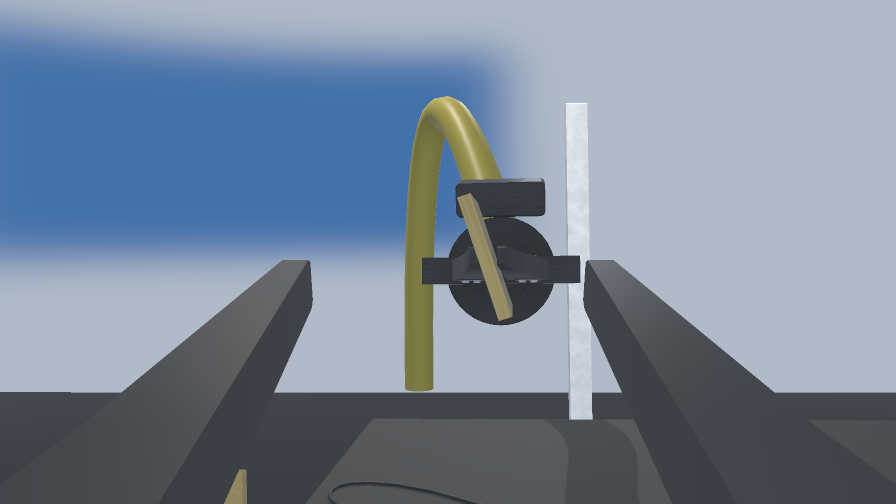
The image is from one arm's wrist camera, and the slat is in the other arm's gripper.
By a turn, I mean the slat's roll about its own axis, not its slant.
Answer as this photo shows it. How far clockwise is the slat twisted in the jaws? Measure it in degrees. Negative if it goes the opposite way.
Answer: -18
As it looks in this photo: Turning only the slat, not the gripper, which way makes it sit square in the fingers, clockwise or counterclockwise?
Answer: Clockwise
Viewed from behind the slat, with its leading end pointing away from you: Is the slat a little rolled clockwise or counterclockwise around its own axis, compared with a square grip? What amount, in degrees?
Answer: 18° clockwise
